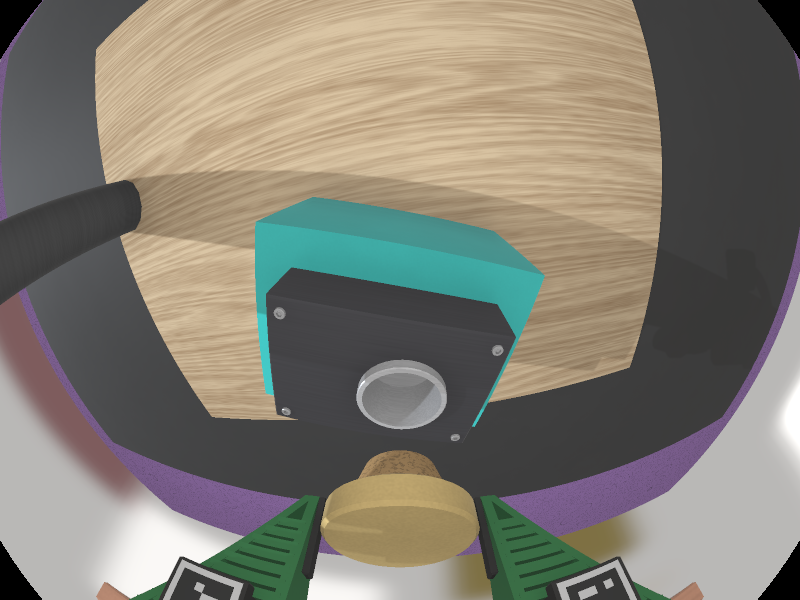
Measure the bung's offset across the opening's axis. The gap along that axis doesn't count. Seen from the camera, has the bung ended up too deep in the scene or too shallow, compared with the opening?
Too deep
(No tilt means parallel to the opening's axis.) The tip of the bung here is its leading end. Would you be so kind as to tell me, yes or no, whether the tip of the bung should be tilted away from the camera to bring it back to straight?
No
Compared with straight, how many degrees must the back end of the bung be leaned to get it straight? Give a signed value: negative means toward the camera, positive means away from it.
+10.3°
